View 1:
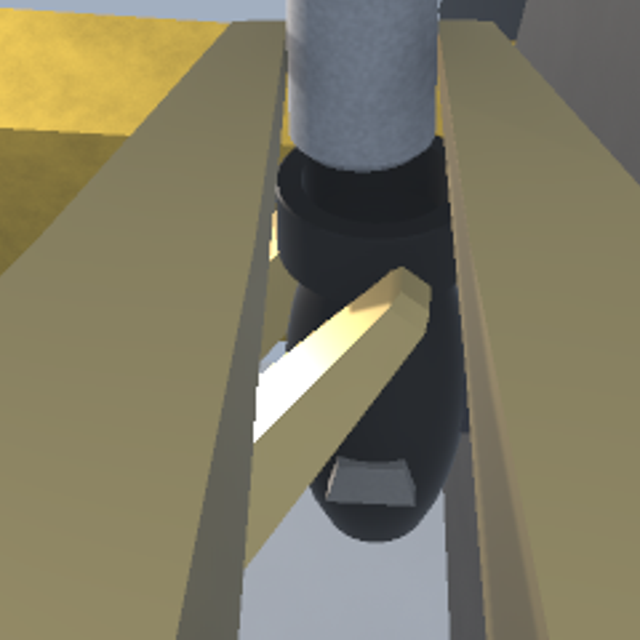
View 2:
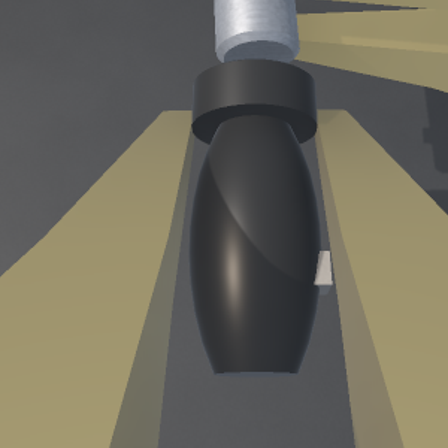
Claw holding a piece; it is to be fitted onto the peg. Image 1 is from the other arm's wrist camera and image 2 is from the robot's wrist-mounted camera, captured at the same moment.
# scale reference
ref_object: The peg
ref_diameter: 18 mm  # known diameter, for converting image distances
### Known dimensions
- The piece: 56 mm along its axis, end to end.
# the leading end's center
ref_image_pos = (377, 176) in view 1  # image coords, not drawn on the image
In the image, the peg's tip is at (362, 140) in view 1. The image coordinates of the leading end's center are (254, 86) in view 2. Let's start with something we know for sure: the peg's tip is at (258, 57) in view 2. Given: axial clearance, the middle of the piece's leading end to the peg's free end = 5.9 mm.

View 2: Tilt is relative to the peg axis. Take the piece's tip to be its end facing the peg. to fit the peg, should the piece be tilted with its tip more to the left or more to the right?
left

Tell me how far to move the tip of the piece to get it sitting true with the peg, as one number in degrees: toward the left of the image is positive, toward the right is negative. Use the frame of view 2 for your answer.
3°

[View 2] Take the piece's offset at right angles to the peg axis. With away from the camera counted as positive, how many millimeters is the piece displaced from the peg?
1.9 mm

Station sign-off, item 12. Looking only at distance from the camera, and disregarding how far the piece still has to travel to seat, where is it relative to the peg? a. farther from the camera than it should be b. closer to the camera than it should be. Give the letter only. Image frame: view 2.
a
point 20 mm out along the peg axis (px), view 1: (361, 275)
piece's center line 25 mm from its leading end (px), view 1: (376, 332)
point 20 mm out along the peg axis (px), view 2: (264, 145)
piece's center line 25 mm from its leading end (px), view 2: (254, 201)
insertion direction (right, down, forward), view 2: [-0.06, -0.89, 0.44]
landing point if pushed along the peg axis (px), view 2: (252, 62)
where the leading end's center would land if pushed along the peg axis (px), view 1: (378, 135)

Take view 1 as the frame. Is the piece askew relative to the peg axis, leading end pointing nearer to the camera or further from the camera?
nearer

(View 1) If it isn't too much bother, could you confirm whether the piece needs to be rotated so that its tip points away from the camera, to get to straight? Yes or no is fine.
Yes
